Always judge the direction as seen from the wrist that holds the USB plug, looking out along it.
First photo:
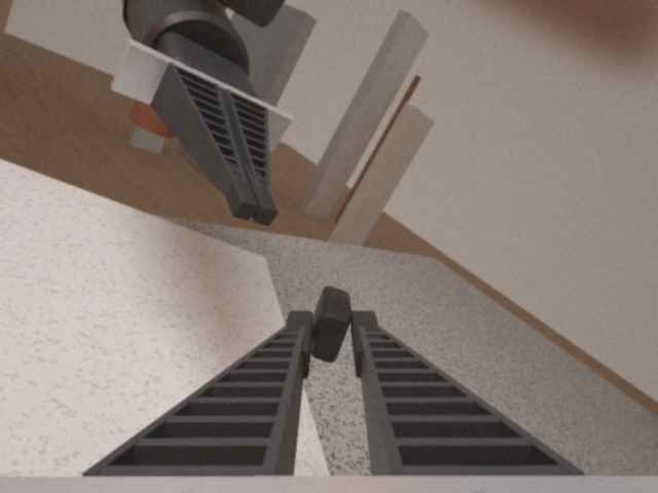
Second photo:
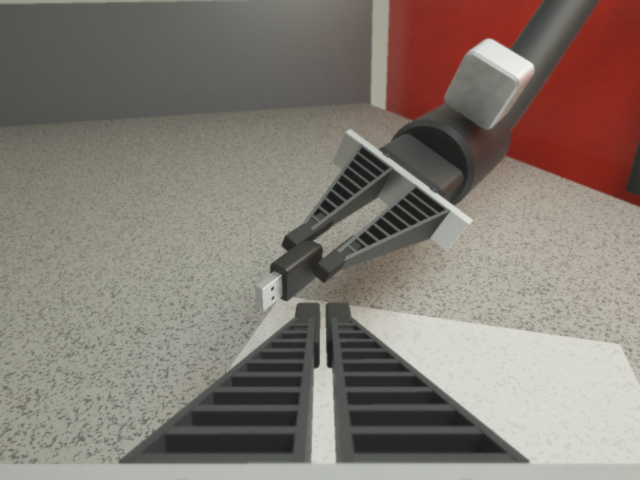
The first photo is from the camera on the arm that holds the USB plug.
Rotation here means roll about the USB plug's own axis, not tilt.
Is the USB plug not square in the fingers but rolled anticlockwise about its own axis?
No
